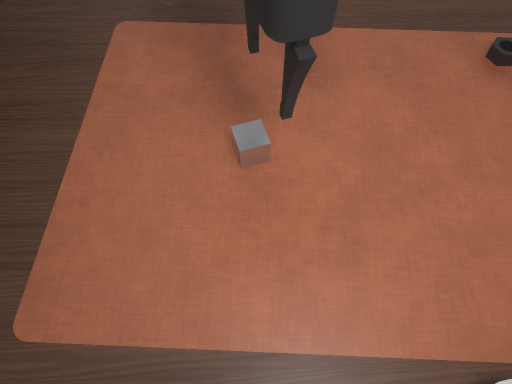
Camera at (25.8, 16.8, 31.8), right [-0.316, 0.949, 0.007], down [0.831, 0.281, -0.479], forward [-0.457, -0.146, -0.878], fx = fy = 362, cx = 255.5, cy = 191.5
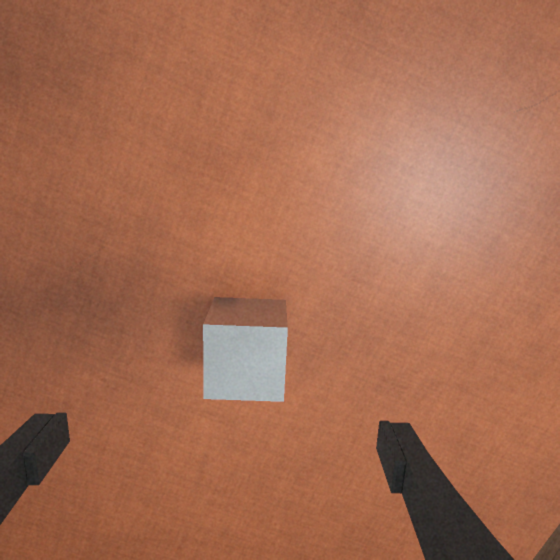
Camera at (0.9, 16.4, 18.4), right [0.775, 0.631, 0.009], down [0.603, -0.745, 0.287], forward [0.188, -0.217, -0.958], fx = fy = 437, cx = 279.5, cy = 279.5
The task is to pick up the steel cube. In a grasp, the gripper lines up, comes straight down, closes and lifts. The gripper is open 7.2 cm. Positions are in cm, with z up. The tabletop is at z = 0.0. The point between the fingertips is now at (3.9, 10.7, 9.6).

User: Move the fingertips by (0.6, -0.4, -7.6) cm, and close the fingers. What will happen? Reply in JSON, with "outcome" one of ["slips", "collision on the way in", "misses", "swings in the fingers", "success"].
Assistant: {"outcome": "success"}
